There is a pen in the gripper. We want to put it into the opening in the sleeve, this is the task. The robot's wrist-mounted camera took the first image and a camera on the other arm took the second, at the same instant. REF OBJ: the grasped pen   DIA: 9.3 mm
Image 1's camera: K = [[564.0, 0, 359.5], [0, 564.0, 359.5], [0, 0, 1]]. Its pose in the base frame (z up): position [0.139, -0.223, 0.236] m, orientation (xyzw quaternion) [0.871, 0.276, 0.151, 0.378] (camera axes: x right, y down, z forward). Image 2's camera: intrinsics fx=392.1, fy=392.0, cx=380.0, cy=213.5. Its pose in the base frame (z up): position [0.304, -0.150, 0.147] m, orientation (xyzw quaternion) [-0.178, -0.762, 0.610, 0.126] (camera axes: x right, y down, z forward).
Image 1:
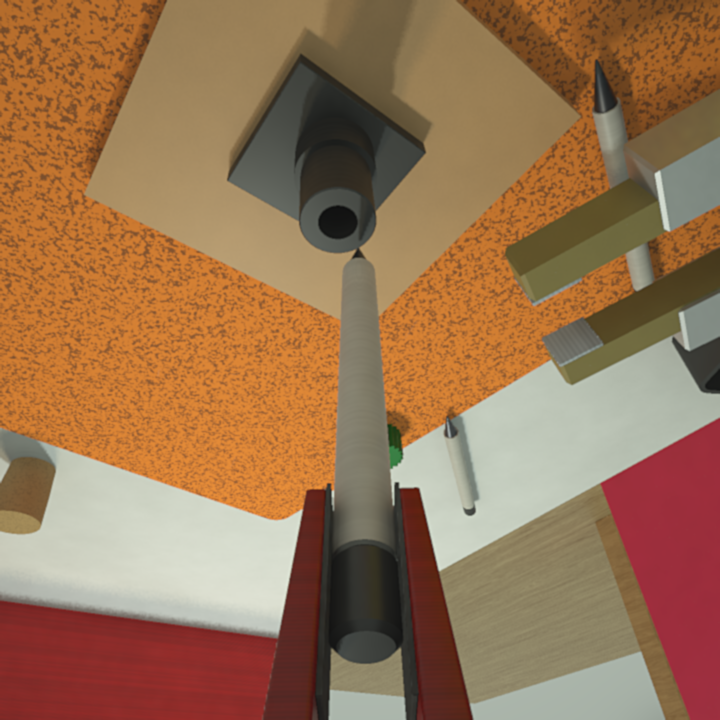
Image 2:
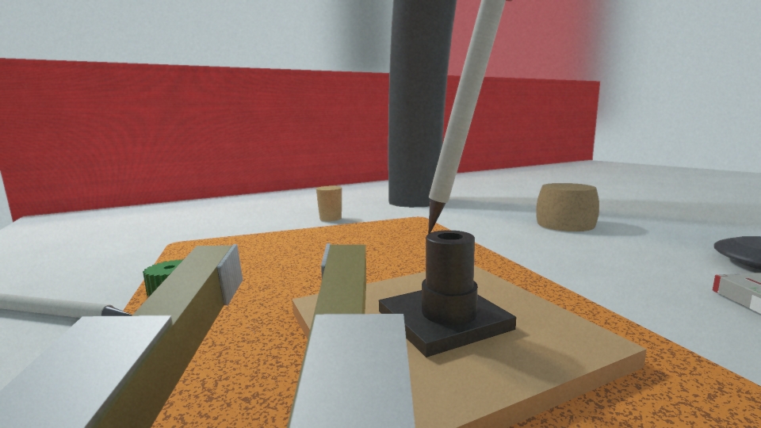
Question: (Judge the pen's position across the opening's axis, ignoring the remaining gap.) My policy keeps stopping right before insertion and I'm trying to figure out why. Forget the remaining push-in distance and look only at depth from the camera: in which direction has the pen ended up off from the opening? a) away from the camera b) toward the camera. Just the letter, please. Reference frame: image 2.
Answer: b
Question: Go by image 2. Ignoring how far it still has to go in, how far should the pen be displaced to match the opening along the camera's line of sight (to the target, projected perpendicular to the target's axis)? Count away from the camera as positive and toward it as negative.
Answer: +2.7 mm
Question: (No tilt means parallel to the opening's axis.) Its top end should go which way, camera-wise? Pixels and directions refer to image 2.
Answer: Away from the camera.
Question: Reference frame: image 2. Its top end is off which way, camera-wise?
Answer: Toward the camera.
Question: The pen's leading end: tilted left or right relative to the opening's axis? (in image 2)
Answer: Left
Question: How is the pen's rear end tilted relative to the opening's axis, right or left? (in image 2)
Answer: Right
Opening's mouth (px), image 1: (337, 222)
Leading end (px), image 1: (358, 249)
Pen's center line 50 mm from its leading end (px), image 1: (359, 332)
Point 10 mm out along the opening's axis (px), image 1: (338, 243)
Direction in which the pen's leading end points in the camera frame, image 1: [-0.01, -0.55, 0.83]
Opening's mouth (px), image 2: (450, 236)
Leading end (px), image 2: (429, 233)
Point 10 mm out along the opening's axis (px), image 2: (450, 215)
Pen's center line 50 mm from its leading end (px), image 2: (458, 128)
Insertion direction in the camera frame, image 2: [0.03, 0.97, 0.23]
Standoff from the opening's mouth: 0.0019 m
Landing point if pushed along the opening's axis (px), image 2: (429, 237)
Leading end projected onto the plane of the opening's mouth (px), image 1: (358, 245)
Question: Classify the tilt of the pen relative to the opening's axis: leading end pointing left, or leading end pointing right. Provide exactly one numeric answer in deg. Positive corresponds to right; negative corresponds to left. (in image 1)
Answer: 2
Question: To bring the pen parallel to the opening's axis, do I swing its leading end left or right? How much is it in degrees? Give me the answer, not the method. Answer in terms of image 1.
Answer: Left, 2°
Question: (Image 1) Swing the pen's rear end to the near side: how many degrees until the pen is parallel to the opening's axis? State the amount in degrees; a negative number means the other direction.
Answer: -15
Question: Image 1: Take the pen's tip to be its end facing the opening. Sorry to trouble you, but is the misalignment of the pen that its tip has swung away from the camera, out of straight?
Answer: Yes
